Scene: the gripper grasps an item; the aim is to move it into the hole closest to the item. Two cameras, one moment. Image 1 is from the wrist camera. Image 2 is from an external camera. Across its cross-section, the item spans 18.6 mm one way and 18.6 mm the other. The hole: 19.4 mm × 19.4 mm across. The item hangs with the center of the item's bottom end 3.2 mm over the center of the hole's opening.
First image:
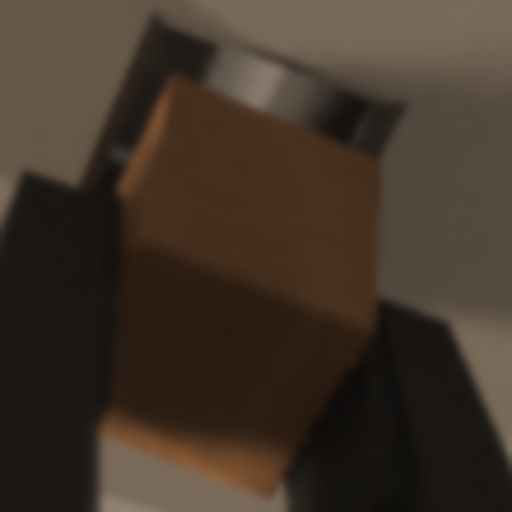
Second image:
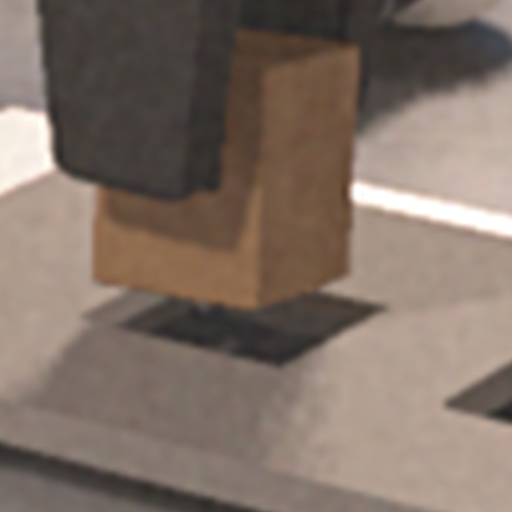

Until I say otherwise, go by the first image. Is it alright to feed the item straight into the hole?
Not yet. Tilt the item's tail end 6 deg right, pivoting on its leading end. Shift the item 1.4 mm towards the camera. Then push it straight in.
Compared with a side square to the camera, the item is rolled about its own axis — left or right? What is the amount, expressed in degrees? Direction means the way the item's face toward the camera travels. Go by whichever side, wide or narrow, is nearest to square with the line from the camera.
16 deg right
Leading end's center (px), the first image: (234, 200)
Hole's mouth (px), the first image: (230, 167)
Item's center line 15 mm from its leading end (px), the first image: (217, 305)
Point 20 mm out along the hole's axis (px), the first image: (234, 298)
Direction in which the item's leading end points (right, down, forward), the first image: [0.07, -0.62, 0.78]
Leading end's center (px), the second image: (221, 281)
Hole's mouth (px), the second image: (233, 312)
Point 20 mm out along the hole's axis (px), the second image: (244, 121)
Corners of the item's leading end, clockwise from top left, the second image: (91, 284), (187, 252), (350, 278), (256, 312)
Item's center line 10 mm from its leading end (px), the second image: (224, 183)
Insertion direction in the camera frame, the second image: [0.00, 0.96, 0.29]
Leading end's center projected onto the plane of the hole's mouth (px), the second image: (219, 311)
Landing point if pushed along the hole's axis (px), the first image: (233, 181)
